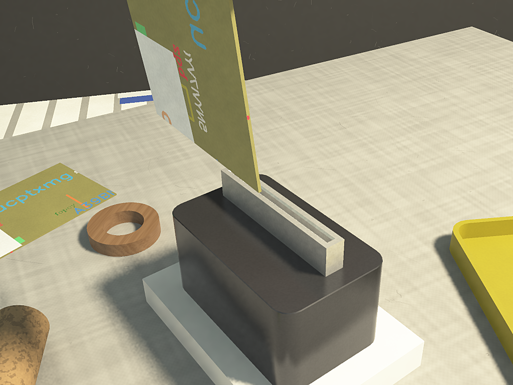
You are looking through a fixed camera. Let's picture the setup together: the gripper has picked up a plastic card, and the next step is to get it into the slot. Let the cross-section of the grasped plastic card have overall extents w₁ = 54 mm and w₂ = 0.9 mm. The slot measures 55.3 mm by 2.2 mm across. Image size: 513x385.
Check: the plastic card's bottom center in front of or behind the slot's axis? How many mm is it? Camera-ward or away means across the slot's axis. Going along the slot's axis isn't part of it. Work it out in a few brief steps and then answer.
Bottom at [203, 149], slot at [277, 201]
Gap along the axis ≈ 35.7 mm
Pushed straight in, it lands at [213, 247]
Its miss has a component of 42.5 px toward the viewer
Scale that way ≈ 1.79 px/mm
Offset = 42.5 / 1.79 = 23.7 mm
=> 23.7 mm in front

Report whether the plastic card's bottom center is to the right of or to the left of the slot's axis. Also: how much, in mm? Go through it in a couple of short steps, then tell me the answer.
Bottom at [203, 149], slot at [277, 201]
Gap along the axis ≈ 35.7 mm
Pushed straight in, it lands at [213, 247]
Its miss has a component of 65.8 px to the left
Scale that way ≈ 3.01 px/mm
Offset = 65.8 / 3.01 = 21.9 mm
=> 21.9 mm left

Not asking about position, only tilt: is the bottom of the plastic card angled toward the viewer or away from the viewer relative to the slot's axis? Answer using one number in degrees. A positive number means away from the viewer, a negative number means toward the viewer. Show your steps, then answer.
If it were straight, the plastic card would be seen about 61° from end-on
It's seen about 56° from end-on
Its back end leans 61 - 56 = 5° toward the viewer, so its bottom points away from the viewer
=> 5

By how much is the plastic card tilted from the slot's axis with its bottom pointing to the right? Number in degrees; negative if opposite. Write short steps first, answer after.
Bottom at [203, 149]
30 mm back along its center line: [182, 52]
If it were straight, that would be at [193, 46]
The difference has a component of 10.6 px to the left
At about 3.95 px/mm, that's 10.6 / 3.95 = 2.7 mm
Its back end leans asin(2.7 / 30) = 5° that way, so its bottom points to the right
=> 5
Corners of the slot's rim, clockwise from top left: [230, 170], [235, 168], [331, 238], [326, 240]
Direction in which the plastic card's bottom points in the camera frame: [0.12, 0.77, 0.63]
